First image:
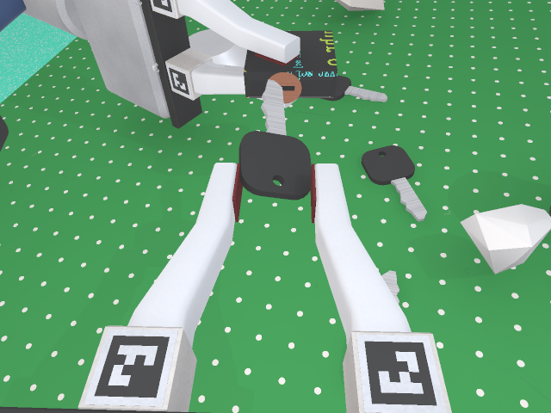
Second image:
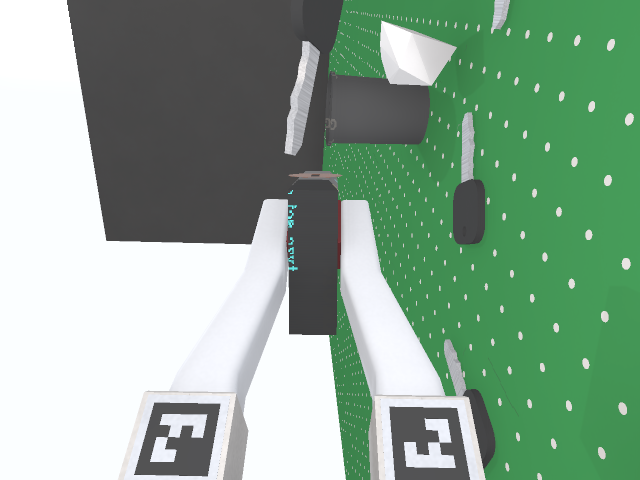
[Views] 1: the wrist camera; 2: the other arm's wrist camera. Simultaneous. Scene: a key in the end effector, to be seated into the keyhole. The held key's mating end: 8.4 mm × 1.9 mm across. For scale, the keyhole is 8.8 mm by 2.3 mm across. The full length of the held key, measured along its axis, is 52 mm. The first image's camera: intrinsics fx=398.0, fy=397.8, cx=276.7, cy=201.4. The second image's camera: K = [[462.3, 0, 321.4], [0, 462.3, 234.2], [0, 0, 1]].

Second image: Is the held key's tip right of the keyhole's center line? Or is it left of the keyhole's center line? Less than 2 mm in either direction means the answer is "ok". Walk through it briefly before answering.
Leading end at (289, 154), keyhole at (315, 175)
Gap along the axis ≈ 5.7 mm
Pushed straight in, it lands at (290, 176)
Its miss has a component of 25.3 px left
Scale that way ≈ 3.8 px/mm
Offset = 25.3 / 3.8 = 6.7 mm
Answer: Left
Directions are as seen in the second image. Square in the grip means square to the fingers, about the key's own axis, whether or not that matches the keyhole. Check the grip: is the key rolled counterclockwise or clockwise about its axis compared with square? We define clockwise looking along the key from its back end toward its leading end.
Clockwise
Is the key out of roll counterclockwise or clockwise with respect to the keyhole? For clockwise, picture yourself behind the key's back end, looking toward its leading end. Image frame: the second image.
Clockwise
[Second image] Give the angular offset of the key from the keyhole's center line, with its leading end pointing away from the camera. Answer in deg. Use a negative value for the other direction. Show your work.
If it were straight, the key would be seen about 88° from end-on
It's seen about 92° from end-on
Its back end leans 92 - 88 = 4° away from the camera, so its leading end points toward the camera
Answer: -4
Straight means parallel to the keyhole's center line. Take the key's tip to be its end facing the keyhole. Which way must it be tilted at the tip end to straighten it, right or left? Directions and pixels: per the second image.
right
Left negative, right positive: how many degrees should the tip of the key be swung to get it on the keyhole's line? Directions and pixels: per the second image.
12°
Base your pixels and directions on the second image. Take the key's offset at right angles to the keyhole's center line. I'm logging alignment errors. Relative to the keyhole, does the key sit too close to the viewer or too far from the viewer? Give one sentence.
It sits too close to the viewer.
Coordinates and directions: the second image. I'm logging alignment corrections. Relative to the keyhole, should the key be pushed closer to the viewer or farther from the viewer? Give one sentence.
It should be pushed farther from the viewer.
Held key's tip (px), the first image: (270, 81)
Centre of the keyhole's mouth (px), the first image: (283, 88)
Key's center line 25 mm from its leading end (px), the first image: (273, 131)
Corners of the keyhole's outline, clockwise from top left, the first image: (272, 85), (294, 85), (294, 90), (273, 90)
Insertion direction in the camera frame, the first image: [0.03, -0.74, 0.67]
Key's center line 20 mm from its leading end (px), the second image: (305, 75)
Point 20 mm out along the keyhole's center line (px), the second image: (315, 98)
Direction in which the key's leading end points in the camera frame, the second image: [-0.20, 0.97, 0.12]
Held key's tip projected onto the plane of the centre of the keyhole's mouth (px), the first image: (271, 74)
